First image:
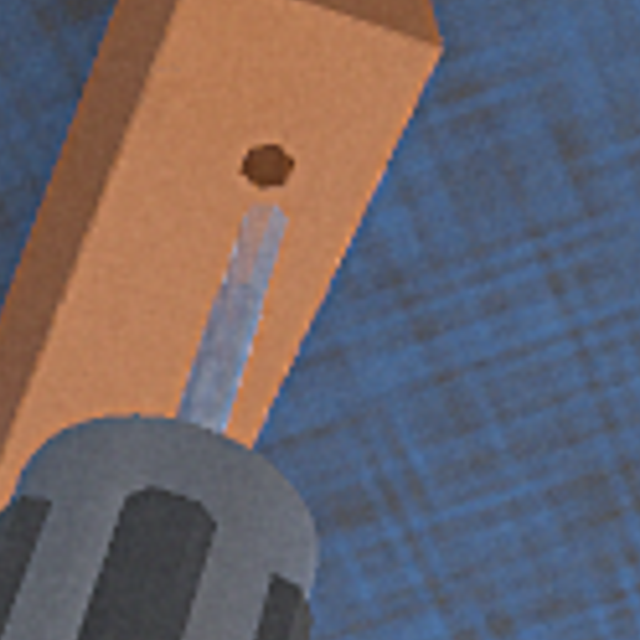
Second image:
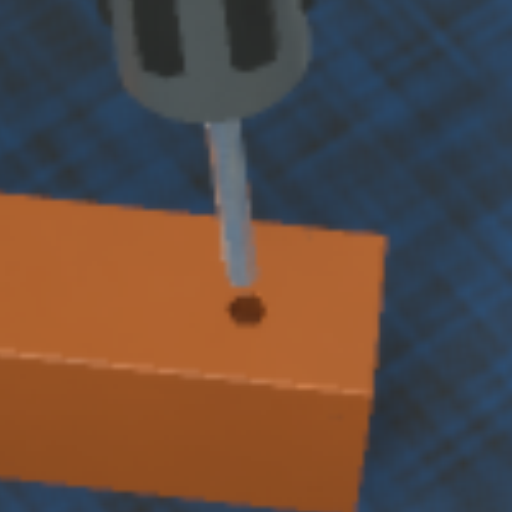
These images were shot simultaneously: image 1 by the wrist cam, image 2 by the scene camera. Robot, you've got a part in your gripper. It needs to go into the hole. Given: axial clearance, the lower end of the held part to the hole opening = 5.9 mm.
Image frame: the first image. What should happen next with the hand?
Tilt the part's back end 14° right and 4° closer to the camera, pivoting on its tip. Shift the part 0.7 mm closer to the camera. Then slide it straight in.

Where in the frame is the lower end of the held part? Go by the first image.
[265, 217]

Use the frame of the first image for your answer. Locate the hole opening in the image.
[267, 167]

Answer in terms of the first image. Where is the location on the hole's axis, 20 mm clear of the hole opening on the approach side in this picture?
[282, 317]

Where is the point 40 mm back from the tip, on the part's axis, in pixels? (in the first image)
[139, 608]

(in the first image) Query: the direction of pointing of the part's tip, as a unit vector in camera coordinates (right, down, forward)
[0.27, -0.76, 0.59]

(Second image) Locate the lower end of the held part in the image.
[242, 278]

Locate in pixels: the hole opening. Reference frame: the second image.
[247, 309]

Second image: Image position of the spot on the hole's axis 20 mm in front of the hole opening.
[258, 209]

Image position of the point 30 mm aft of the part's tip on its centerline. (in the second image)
[216, 75]

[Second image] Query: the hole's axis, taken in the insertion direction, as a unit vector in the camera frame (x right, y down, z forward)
[-0.05, 0.63, 0.78]

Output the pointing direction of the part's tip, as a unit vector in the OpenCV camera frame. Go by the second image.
[0.09, 0.77, 0.63]

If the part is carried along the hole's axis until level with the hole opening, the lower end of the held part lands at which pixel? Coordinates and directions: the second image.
[239, 307]

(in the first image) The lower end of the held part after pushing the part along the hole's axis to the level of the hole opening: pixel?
[261, 175]
